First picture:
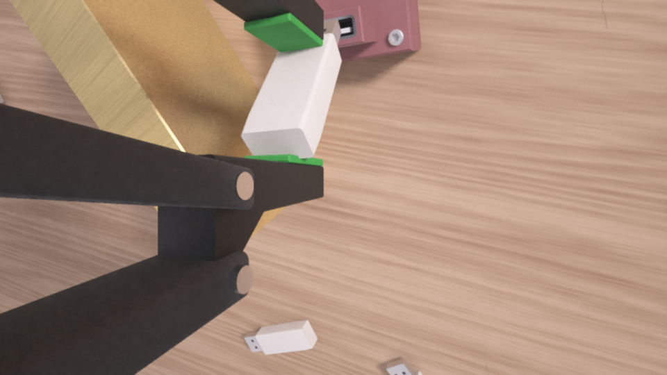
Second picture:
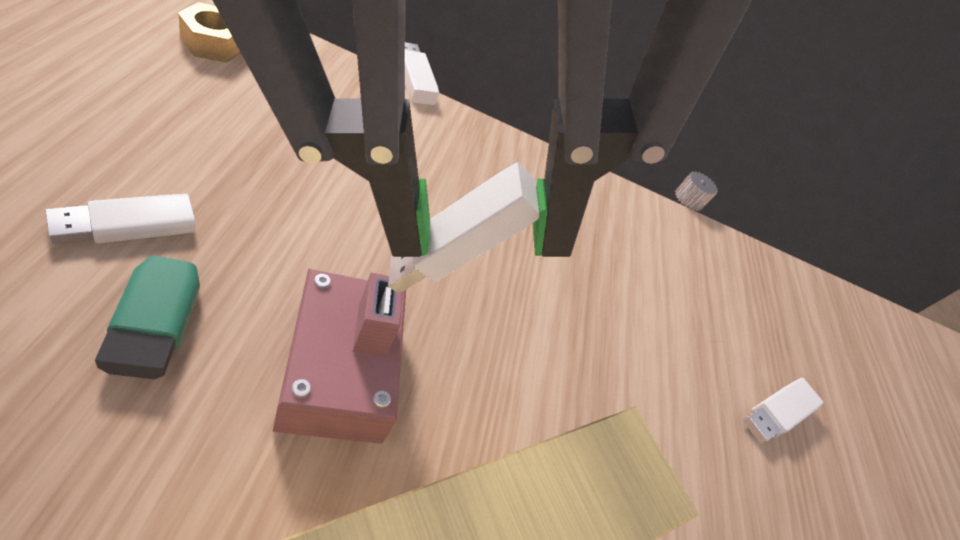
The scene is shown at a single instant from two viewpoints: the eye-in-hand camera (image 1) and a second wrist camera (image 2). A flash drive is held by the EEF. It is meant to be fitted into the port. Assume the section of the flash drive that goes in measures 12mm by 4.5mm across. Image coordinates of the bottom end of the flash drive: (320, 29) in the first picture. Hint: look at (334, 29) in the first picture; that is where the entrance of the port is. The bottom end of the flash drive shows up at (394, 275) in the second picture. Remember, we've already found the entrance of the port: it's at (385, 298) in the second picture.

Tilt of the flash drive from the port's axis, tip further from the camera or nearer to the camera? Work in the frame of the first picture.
further
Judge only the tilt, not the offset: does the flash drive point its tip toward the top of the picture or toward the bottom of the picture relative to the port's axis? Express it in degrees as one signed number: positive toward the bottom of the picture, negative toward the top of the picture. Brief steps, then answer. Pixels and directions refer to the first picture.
Tip at (320, 29)
30 mm back along its center line: (297, 91)
If it were straight, that would be at (270, 28)
The difference has a component of 63.7 px toward the bottom of the picture
At about 4.4 px/mm, that's 63.7 / 4.4 = 14.5 mm
Its back end leans asin(14.5 / 30) = 29° that way, so its tip points toward the top of the picture
Answer: -29
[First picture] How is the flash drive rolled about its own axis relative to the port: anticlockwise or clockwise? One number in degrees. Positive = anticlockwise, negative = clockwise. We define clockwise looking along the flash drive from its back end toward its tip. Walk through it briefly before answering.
Across its tip, its midline runs from (301, 32) to (339, 25)
Matched to the port, that would run from (302, 33) to (339, 25)
So it's rolled about 1° clockwise
Answer: -1
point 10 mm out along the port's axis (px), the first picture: (323, 29)
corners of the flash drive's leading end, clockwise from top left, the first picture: (299, 25), (337, 18), (341, 32), (304, 39)
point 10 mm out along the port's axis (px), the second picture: (393, 279)
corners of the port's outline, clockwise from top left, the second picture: (378, 280), (394, 283), (391, 316), (375, 313)
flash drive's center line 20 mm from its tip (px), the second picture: (445, 242)
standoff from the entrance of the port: 12.1 mm
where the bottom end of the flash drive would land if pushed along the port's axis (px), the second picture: (385, 298)
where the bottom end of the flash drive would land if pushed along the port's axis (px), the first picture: (334, 29)
